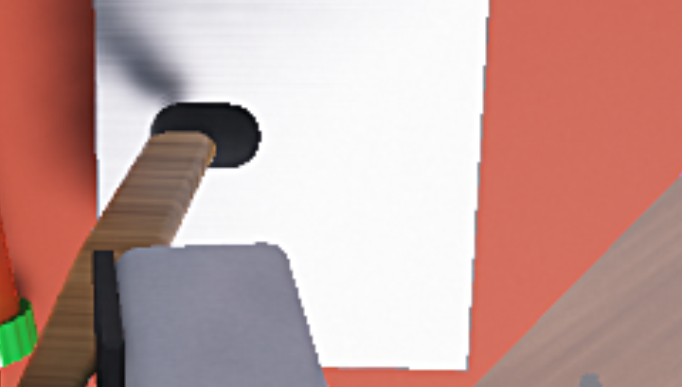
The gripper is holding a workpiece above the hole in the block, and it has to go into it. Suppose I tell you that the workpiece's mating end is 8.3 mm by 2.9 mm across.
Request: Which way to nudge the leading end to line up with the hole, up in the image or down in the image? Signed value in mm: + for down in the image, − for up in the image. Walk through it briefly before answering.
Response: Leading end at (184, 139), hole at (205, 136)
Gap along the axis ≈ 8.3 mm
Pushed straight in, it lands at (189, 122)
Its miss has a component of 13.8 px up in the image
Scale that way ≈ 8.03 px/mm
Offset = 13.8 / 8.03 = 1.7 mm
Answer: 1.7
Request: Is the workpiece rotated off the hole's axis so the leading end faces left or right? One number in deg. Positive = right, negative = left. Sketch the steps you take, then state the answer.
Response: Leading end at (184, 139)
50 mm back along its center line: (110, 275)
If it were straight, that would be at (147, 277)
The difference has a component of 36.8 px left
At about 10.82 px/mm, that's 36.8 / 10.82 = 3.4 mm
Its rear end leans asin(3.4 / 50) = 4° that way, so its leading end points right
Answer: 4
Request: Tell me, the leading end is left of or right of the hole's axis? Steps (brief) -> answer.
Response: Leading end at (184, 139), hole at (205, 136)
Gap along the axis ≈ 8.3 mm
Pushed straight in, it lands at (189, 122)
Its miss has a component of 15.7 px left
Scale that way ≈ 8.21 px/mm
Offset = 15.7 / 8.21 = 1.9 mm
Answer: Left
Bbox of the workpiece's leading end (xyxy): [164, 131, 205, 146]
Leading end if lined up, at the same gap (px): (200, 154)
